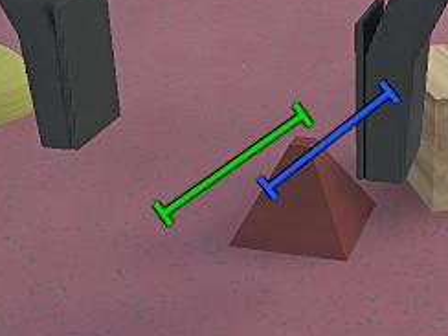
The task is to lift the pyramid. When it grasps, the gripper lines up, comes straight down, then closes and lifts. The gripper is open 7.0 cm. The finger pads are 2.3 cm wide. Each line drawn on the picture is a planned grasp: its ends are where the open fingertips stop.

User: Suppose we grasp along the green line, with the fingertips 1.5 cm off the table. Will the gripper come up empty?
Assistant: Yes
